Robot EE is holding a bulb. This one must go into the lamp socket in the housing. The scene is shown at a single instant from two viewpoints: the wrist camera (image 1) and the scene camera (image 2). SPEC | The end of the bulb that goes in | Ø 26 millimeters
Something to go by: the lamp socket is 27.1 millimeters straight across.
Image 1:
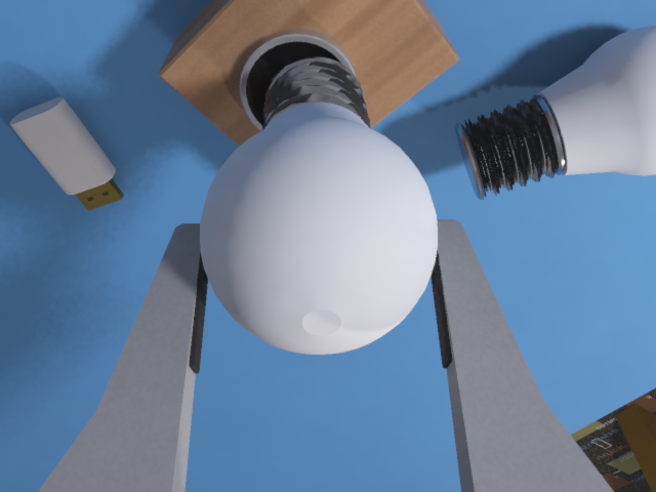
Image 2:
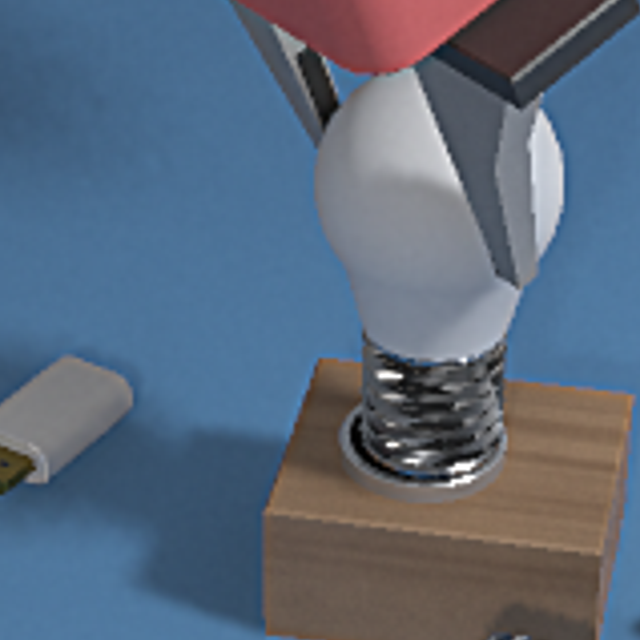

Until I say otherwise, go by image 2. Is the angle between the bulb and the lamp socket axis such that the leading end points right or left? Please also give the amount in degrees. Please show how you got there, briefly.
Leading end at x=431, y=438
50 mm back along its center line: x=438, y=201
If it were straight, that would be at x=438, y=201
The difference has a component of 0.0 px right
At about 5.9 px/mm, that's 0.0 / 5.9 = 0.0 mm
Its rear end leans asin(0.0 / 50) = 0° that way
Answer: 0°

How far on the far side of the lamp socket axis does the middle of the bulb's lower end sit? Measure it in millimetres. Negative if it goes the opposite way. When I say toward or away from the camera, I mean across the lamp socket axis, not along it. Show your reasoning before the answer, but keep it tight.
Image 2: leading end at x=431, y=438, lamp socket at x=423, y=435
Image 1: leading end at x=315, y=103, lamp socket at x=298, y=93
Let g be the gap along the axis, d the offset away from image 2's camera, and s the offset to the right in image 2
s ≈ 1.5 mm
In image 2 it looks -0.6 mm out along the axis: 0.81 g + 0.59 d = -0.6
In image 1 it looks 2.2 mm out along the axis: 0.42 g - 0.54 d - 0.73 s = 2.2
Solving: g = 2.4 mm, d = -4.3 mm
Answer: -4.3
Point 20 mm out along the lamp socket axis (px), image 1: x=297, y=131
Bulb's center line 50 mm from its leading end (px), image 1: x=318, y=224
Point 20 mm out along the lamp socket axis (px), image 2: x=425, y=344
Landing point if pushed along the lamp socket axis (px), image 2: x=431, y=449
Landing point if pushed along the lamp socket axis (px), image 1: x=315, y=99
